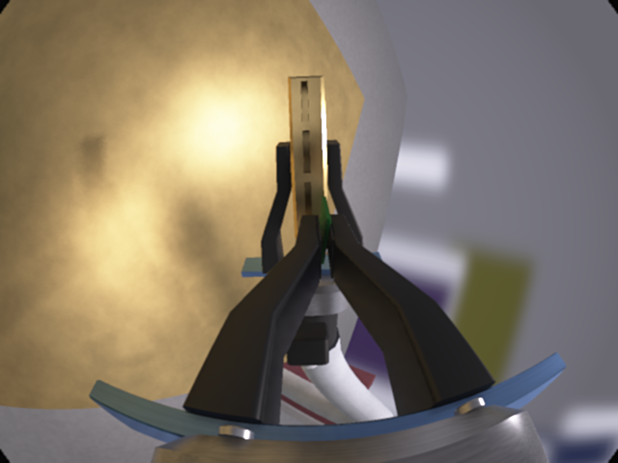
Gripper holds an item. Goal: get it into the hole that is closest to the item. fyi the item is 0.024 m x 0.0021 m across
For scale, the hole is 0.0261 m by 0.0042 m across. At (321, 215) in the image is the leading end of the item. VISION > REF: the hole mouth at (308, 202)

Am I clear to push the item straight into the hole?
No. Swing the item's tail end 7.1° toward the top of the picture, pivoting on its leading end. Twist it 7.6° anticlockwise, as seen from its tail end. Shift the item 7.5 mm to the left and 5.0 mm toward the top of the picture. Then guide it straight in.
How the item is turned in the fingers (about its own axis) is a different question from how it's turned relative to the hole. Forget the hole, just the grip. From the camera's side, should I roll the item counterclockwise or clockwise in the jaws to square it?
counterclockwise
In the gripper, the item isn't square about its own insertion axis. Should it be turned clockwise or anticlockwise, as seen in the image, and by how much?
anticlockwise, 7.6°
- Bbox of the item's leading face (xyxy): [317, 195, 325, 234]
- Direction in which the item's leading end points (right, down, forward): [-0.01, -0.44, 0.90]
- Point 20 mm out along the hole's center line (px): (308, 210)
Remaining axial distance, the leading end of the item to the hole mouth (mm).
Can't tell exactly from nearly end-on: about 0 to 15 mm. A look from the side would settle it.
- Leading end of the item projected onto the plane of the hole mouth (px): (320, 210)
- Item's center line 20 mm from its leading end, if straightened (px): (323, 226)
